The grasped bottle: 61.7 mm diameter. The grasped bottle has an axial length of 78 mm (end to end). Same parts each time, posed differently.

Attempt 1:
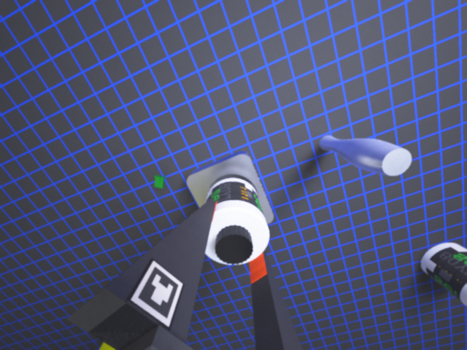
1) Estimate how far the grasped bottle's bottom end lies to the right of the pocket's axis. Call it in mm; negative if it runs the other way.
0
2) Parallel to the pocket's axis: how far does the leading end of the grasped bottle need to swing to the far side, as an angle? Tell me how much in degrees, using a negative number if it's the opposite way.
3
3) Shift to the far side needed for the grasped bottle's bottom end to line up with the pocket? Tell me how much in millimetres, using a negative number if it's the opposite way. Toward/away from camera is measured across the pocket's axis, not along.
1
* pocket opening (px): [232, 198]

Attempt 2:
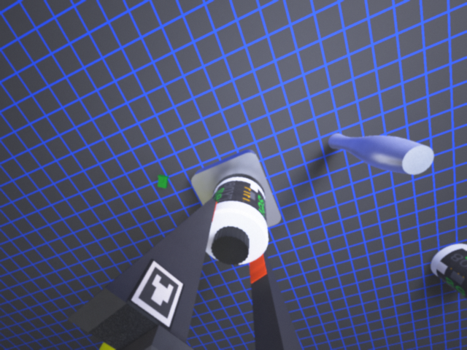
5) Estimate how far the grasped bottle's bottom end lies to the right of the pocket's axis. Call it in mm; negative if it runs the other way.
0
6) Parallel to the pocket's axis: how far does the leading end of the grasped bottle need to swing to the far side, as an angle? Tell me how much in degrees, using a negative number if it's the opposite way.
5
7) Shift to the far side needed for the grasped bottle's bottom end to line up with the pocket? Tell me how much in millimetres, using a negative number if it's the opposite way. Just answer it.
0
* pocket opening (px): [238, 198]

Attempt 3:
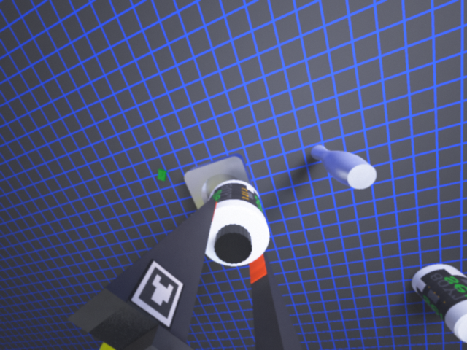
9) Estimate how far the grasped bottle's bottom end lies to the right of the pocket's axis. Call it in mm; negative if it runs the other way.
16
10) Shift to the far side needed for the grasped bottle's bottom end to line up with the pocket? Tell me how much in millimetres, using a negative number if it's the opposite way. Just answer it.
9
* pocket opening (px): [224, 196]

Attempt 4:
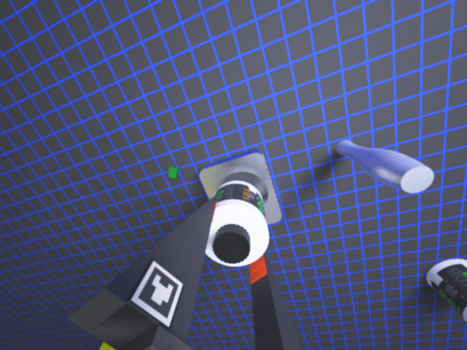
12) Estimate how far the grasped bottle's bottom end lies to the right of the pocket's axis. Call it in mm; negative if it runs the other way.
-6
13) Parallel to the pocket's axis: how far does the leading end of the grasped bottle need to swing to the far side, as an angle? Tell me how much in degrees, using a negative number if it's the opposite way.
-4
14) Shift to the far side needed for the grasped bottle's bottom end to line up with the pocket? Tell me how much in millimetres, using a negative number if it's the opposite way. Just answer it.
-5
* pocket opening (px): [242, 194]

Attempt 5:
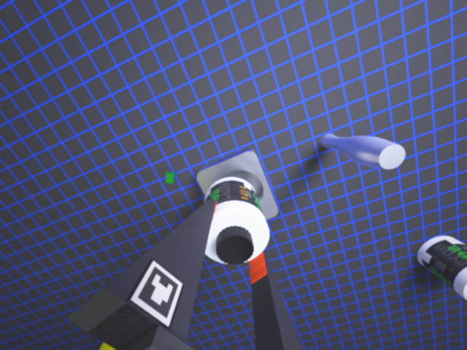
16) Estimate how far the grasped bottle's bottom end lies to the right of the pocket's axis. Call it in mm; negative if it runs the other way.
-11
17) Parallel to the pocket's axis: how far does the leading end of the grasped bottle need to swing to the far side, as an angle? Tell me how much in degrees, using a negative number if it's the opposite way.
5
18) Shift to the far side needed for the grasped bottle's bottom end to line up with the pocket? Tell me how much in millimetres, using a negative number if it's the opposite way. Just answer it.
2
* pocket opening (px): [239, 192]

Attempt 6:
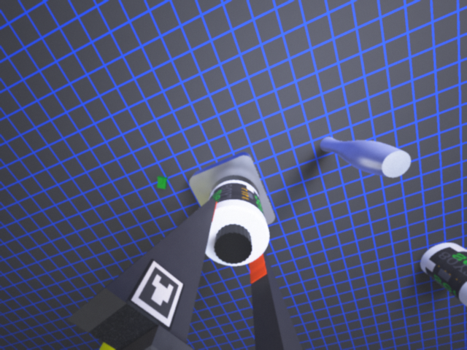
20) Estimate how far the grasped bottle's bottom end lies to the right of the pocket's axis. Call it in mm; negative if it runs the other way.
0
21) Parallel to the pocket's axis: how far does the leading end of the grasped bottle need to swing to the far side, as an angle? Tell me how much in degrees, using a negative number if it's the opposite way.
0
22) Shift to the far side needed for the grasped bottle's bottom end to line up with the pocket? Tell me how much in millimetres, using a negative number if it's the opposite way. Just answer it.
0
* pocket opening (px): [234, 198]

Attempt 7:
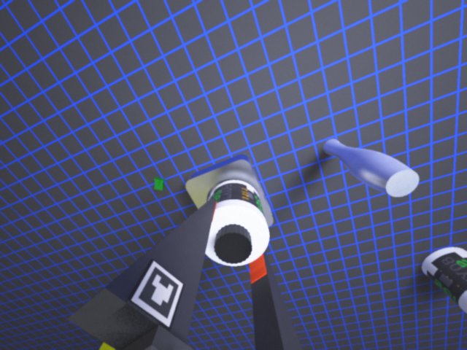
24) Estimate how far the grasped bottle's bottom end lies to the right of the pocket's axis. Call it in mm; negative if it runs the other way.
3
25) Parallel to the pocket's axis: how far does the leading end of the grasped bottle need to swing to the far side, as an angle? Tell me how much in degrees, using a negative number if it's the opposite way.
-5
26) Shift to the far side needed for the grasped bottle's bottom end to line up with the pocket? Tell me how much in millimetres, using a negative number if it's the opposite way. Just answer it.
3
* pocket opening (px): [231, 202]
